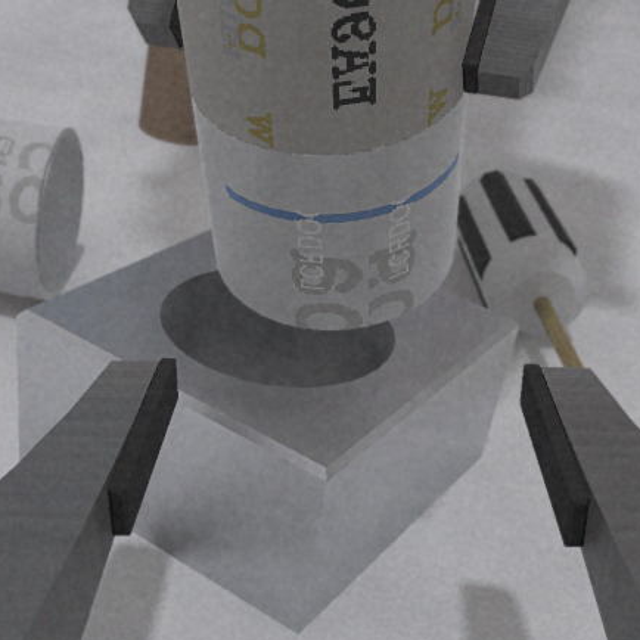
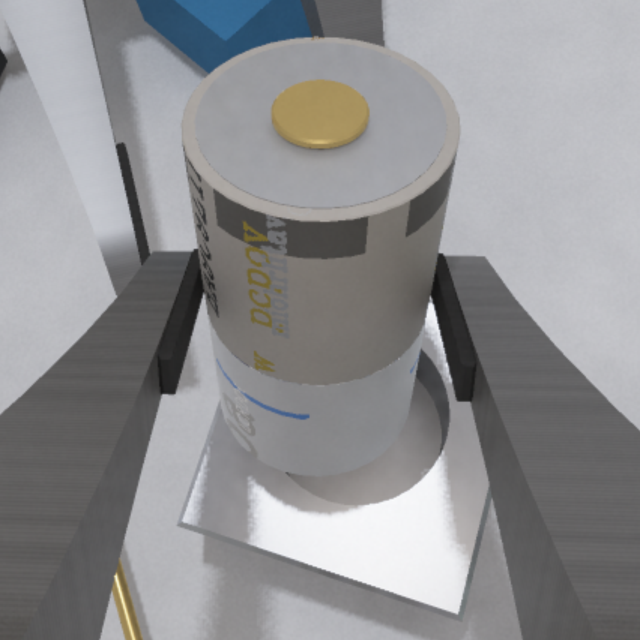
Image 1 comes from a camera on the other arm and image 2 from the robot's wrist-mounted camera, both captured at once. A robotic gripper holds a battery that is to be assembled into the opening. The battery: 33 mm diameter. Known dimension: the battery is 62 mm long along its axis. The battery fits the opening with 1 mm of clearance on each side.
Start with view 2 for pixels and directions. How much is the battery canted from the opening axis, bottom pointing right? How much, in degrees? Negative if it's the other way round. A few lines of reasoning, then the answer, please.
Bottom at (315, 390)
50 mm back along its center line: (318, 184)
If it were straight, that would be at (283, 298)
The difference has a component of 34.3 px right
At about 8.06 px/mm, that's 34.3 / 8.06 = 4.3 mm
Its upper end leans asin(4.3 / 50) = 5° that way, so its bottom points left
Final answer: -5
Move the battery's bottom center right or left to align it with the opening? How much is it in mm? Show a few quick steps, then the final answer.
Bottom at (315, 390), opening at (355, 410)
Gap along the axis ≈ 14.6 mm
Pushed straight in, it lands at (320, 407)
Its miss has a component of 34.8 px left
Scale that way ≈ 5.29 px/mm
Offset = 34.8 / 5.29 = 6.6 mm
Final answer: 6.6 mm right
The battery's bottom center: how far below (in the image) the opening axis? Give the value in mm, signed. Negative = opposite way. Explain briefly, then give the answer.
Bottom at (315, 390), opening at (355, 410)
Gap along the axis ≈ 14.6 mm
Pushed straight in, it lands at (320, 407)
Its miss has a component of 4.2 px up in the image
Scale that way ≈ 5.22 px/mm
Offset = 4.2 / 5.22 = 0.8 mm
Final answer: -0.8
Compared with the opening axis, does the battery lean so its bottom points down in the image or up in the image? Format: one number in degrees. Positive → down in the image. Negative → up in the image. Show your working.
Bottom at (315, 390)
50 mm back along its center line: (318, 184)
If it were straight, that would be at (283, 298)
The difference has a component of 121.3 px up in the image
At about 7.43 px/mm, that's 121.3 / 7.43 = 16.3 mm
Its upper end leans asin(16.3 / 50) = 19° that way, so its bottom points down in the image
Final answer: 19
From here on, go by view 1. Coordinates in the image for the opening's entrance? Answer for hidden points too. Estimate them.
(278, 321)
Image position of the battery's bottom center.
(334, 245)
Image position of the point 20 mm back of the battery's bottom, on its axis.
(330, 124)
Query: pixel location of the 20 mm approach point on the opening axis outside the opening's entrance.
(296, 195)
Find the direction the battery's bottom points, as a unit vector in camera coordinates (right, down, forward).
[0.05, 0.63, 0.77]
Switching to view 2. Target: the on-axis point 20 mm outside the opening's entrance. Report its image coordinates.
(352, 387)
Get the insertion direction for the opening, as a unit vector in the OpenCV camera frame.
[0.12, 0.34, 0.93]
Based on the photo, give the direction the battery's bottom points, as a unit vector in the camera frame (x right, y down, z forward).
[0.03, 0.63, 0.78]
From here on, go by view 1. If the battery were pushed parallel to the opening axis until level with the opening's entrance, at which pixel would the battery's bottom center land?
(319, 335)
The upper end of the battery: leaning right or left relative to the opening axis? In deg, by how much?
9 degrees left
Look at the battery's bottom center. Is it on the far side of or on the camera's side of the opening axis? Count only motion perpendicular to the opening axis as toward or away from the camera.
camera's side
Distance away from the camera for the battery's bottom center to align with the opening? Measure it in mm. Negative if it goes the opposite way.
2.2
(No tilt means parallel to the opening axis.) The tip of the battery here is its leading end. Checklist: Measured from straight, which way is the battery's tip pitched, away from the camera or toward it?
The tip is pitched 18° away from the camera.
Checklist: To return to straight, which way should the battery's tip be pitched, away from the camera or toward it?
The tip should be pitched 18° toward the camera.
